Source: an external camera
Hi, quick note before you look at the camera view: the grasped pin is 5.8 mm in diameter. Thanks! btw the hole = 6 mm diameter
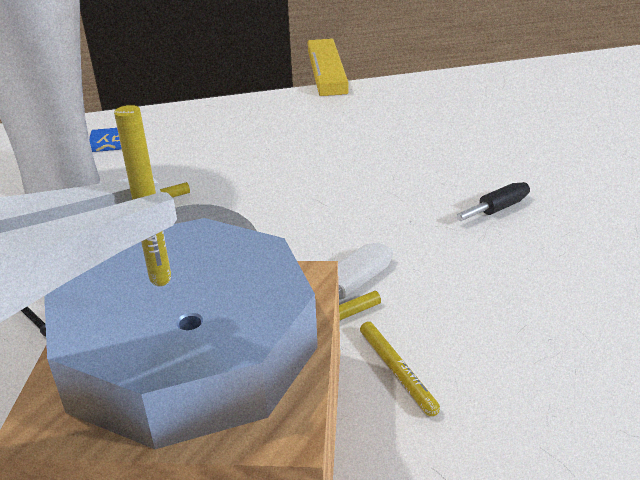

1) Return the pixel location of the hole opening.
x=189, y=321
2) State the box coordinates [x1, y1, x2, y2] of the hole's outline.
[178, 314, 200, 328]
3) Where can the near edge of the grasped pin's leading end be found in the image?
x=162, y=287
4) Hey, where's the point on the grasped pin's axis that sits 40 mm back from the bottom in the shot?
x=134, y=147
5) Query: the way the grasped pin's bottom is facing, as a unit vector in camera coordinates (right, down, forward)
[0.04, 0.82, 0.57]
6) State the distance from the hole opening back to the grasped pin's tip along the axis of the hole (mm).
12 mm
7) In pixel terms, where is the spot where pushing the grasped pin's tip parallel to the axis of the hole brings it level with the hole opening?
x=168, y=318
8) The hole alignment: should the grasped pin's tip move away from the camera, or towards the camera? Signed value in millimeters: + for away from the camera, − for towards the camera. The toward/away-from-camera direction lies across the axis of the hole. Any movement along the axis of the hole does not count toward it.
-3
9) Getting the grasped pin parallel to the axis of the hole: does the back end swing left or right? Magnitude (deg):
0°
